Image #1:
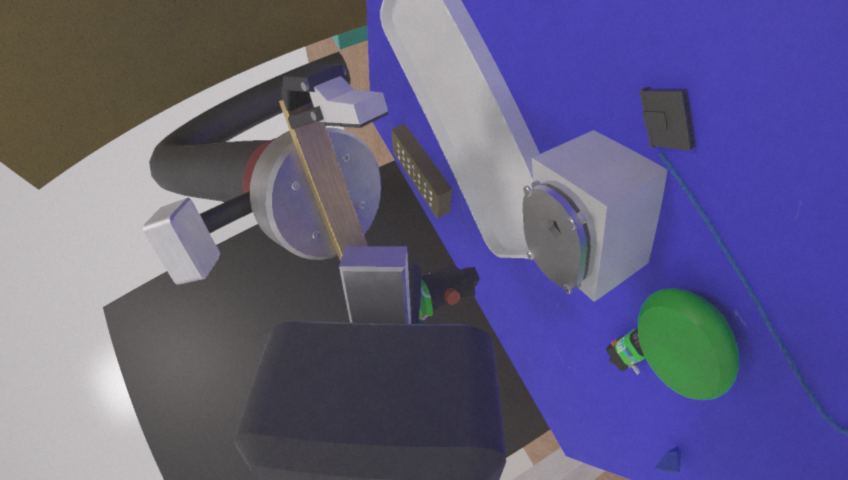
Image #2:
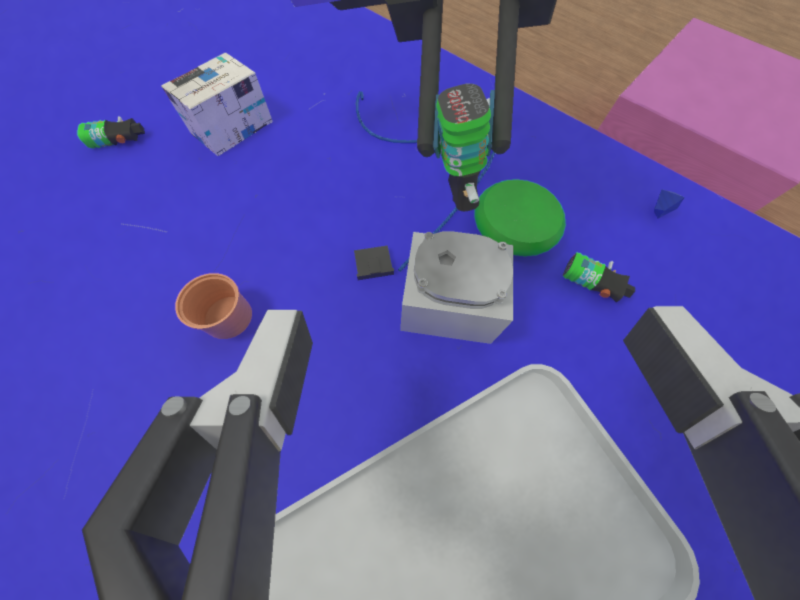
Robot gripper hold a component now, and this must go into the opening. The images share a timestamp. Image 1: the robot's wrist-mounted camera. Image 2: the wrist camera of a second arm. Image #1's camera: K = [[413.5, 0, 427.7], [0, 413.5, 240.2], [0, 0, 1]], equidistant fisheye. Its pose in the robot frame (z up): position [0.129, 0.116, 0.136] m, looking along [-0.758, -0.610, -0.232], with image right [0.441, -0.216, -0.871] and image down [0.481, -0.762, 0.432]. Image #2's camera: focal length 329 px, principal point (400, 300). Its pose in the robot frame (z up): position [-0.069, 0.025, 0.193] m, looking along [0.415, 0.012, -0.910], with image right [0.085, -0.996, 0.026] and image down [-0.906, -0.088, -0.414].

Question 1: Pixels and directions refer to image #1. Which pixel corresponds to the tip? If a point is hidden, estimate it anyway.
(474, 275)
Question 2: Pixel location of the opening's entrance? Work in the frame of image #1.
(553, 228)
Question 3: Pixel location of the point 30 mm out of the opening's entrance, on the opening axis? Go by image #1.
(495, 260)
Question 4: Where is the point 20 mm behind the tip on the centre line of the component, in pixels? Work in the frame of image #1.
(427, 291)
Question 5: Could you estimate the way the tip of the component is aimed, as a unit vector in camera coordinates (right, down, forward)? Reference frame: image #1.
[0.90, -0.27, 0.35]
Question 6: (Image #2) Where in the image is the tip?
(463, 201)
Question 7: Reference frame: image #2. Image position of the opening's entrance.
(446, 258)
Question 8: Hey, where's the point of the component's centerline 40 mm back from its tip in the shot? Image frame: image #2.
(462, 106)
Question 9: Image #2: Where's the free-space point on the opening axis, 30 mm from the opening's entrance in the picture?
(457, 221)
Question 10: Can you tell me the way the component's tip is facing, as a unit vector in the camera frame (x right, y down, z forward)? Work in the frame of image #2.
[0.18, 0.42, 0.89]
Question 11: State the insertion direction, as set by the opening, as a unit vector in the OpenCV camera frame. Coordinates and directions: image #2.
[-0.03, 0.41, 0.91]
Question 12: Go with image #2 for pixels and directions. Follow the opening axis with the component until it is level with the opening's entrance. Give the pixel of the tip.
(447, 256)
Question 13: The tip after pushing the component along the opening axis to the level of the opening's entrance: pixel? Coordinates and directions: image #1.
(555, 230)
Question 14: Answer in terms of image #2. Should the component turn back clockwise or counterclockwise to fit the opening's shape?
clockwise
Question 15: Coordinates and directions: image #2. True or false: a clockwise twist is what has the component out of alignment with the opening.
False
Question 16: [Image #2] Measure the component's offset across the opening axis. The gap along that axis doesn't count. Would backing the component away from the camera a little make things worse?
Yes
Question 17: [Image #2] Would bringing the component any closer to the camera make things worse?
No
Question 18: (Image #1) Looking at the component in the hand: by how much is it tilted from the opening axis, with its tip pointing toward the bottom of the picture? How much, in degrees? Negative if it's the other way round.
8.0
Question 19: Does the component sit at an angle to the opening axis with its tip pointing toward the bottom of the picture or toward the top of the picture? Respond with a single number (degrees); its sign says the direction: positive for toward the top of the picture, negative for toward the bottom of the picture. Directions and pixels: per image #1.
-8.0
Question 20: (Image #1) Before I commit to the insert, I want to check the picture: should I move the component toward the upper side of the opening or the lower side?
Move it toward the upper side in the picture.
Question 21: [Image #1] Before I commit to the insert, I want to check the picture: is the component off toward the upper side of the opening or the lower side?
It's off toward the lower side in the picture.
